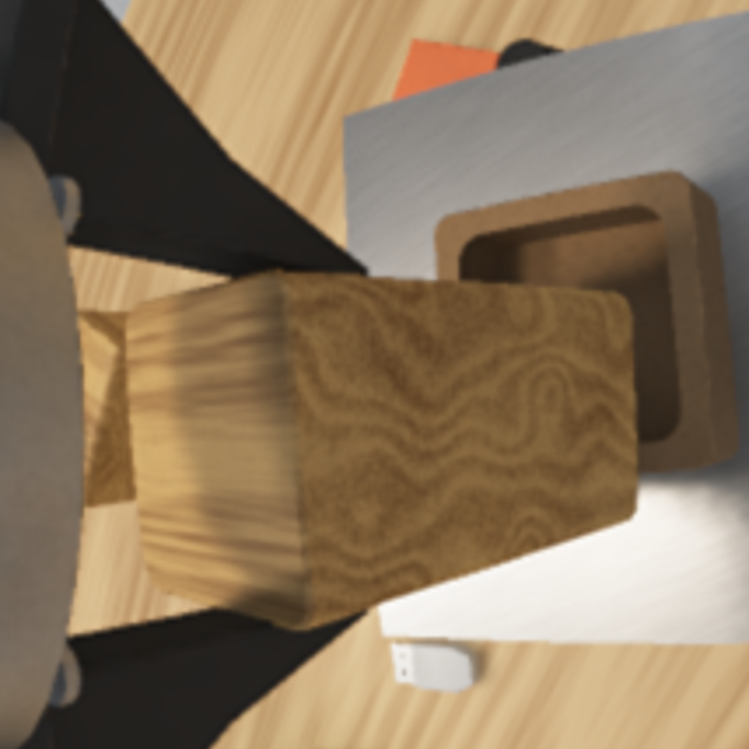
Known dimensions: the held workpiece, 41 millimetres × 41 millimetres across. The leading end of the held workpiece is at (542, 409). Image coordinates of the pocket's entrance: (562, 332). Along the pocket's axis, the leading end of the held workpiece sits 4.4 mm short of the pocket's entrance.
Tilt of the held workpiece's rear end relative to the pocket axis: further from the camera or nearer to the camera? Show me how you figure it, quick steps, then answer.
Tip at (542, 409)
50 mm back along its center line: (334, 434)
If it were straight, that would be at (379, 420)
The difference has a component of 49.5 px further from the camera
At about 5.56 px/mm, that's 49.5 / 5.56 = 8.9 mm
Its rear end leans asin(8.9 / 50) = 10° that way, so its tip points nearer to the camera
Final answer: further
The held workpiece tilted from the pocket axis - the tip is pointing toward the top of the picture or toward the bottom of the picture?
up
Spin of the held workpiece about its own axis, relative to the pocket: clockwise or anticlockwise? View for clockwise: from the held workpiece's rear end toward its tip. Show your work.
Across its tip, its midline runs from (537, 302) to (547, 514)
Matched to the pocket, that would run from (531, 303) to (553, 515)
So it's rolled about 4° clockwise
Final answer: clockwise
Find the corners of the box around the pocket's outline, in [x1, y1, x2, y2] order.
[456, 200, 684, 455]
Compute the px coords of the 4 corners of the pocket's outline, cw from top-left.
(456, 239), (661, 200), (684, 439), (473, 455)
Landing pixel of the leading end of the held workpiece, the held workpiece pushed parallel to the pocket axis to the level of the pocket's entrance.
(552, 408)
